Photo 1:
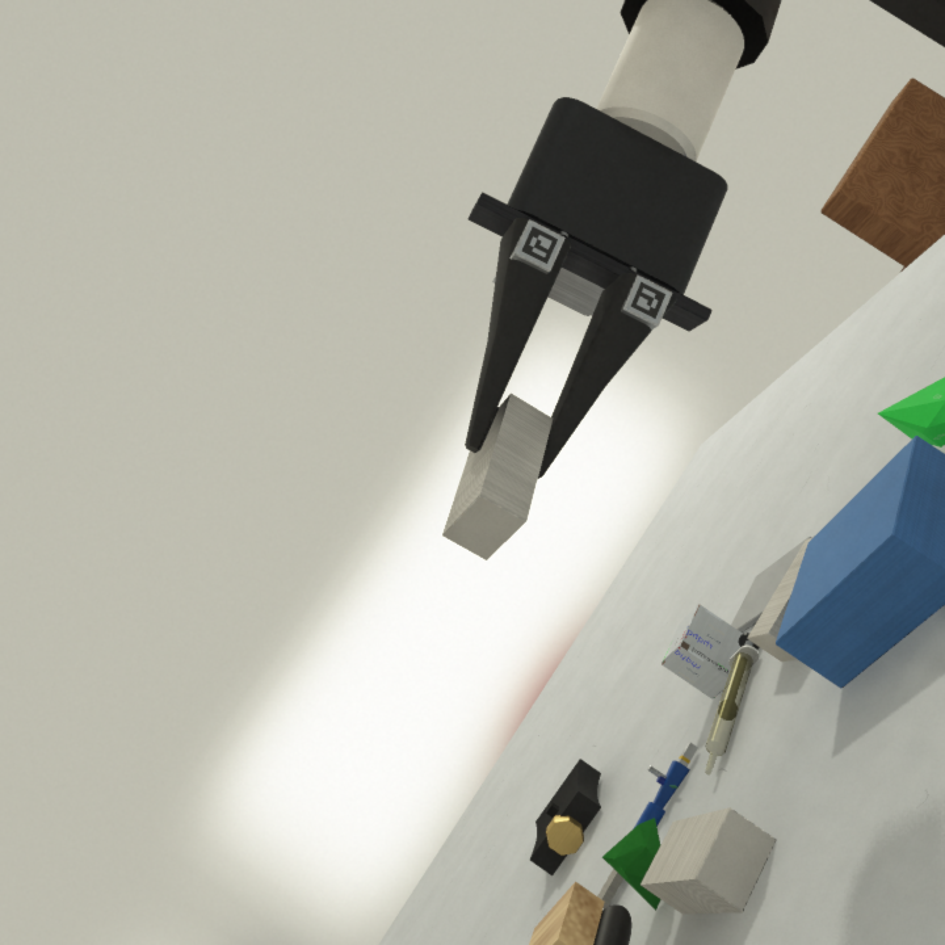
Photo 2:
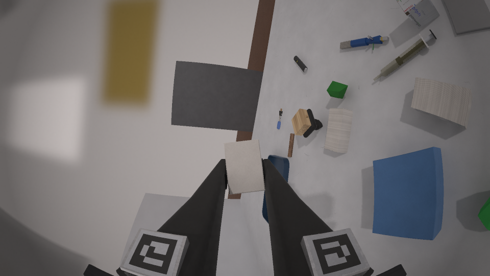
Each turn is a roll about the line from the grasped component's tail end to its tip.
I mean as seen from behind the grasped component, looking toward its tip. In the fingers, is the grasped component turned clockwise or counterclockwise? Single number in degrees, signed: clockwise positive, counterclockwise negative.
-7
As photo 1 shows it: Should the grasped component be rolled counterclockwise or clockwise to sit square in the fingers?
counterclockwise
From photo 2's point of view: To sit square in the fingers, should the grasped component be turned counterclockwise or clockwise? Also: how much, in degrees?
7 degrees clockwise
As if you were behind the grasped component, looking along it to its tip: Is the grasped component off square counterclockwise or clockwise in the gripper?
counterclockwise
